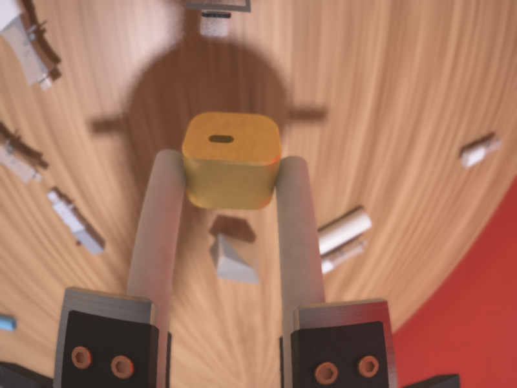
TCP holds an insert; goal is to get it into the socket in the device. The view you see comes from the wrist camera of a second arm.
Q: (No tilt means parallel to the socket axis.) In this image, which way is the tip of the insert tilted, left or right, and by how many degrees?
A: Left, 3 degrees

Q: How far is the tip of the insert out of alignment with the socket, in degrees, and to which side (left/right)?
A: 3 degrees, left

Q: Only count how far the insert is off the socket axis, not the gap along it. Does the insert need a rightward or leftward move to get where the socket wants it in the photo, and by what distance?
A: Rightward, 2.0 mm

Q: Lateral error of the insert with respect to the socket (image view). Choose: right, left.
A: Left

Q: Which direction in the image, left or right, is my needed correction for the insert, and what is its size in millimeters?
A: Right, 2.0 mm
